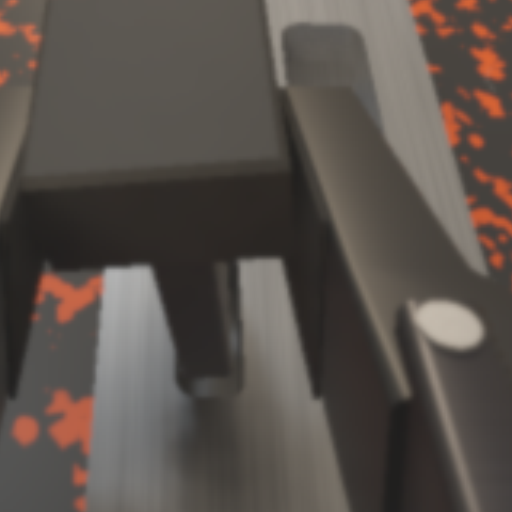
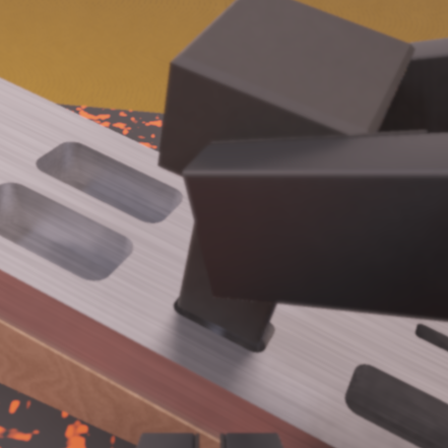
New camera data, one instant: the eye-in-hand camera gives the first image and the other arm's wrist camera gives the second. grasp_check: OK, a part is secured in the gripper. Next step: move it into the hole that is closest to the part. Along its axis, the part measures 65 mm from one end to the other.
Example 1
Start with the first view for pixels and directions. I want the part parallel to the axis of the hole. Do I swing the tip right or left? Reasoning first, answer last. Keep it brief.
Tip at [204, 311]
50 mm back along its center line: [167, 138]
If it were straight, that would be at [218, 140]
The difference has a component of 51.2 px left
At about 7.74 px/mm, that's 51.2 / 7.74 = 6.6 mm
Its tail end leans asin(6.6 / 50) = 8° that way, so its tip points right
=> left

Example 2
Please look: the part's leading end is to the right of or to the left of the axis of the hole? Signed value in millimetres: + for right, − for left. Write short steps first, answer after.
Tip at [204, 311], hole at [208, 319]
Gap along the axis ≈ 2.5 mm
Pushed straight in, it lands at [203, 317]
Its miss has a component of 5.4 px left
Scale that way ≈ 5.87 px/mm
Offset = 5.4 / 5.87 = 0.9 mm
=> -0.9

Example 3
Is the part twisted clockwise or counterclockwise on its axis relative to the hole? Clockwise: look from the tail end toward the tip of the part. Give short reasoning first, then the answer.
Across its tip, its midline runs from [179, 312] to [229, 309]
Matched to the hole, that would run from [179, 311] to [229, 310]
So it's rolled about 2° counterclockwise
=> counterclockwise
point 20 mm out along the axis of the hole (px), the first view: [214, 264]
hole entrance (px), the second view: [224, 317]
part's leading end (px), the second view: [224, 311]
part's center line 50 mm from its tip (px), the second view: [278, 131]
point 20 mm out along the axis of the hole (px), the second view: [247, 253]
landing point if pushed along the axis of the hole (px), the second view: [221, 319]

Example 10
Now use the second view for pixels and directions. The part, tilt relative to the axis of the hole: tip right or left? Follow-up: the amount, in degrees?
right, 2°

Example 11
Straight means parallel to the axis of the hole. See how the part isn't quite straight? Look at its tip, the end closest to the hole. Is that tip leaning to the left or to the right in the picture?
Right
